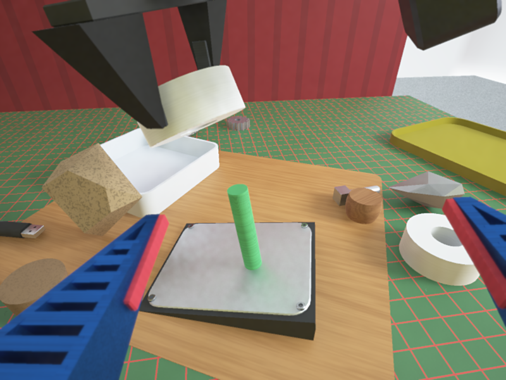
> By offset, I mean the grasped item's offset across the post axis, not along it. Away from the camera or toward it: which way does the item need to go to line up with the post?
toward

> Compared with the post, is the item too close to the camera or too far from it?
Too far

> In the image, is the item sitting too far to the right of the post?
No

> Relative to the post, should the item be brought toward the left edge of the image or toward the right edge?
It should be brought toward the right edge.

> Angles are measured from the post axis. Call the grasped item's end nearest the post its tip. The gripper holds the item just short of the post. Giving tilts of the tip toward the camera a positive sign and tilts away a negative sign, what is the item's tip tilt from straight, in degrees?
+19.6°

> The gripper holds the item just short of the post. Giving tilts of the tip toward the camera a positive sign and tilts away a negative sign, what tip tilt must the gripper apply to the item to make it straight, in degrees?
-19.6°

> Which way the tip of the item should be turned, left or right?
It should be turned to the left.

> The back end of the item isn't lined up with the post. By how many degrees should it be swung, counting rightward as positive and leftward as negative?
+10.9°
